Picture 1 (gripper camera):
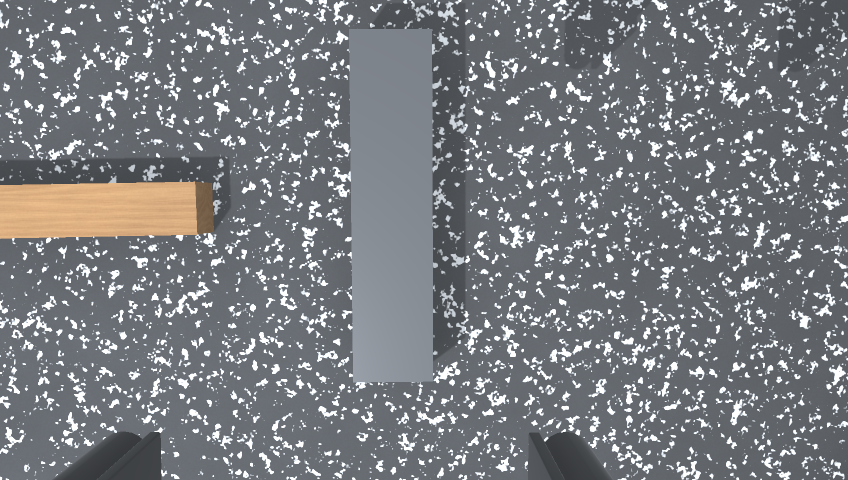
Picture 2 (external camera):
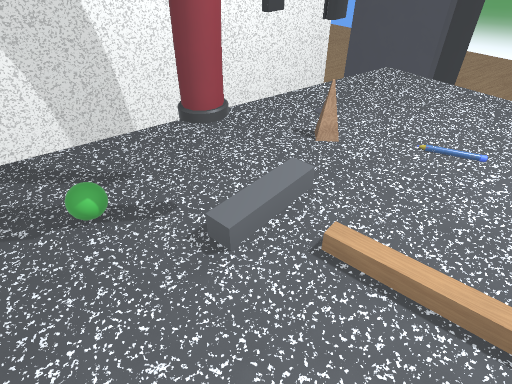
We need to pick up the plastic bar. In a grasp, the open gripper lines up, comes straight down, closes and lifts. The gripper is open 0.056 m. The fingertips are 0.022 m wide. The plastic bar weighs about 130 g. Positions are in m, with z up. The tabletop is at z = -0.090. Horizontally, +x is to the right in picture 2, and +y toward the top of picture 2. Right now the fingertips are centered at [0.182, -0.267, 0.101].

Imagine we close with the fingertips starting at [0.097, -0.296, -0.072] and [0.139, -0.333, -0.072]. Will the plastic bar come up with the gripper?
No
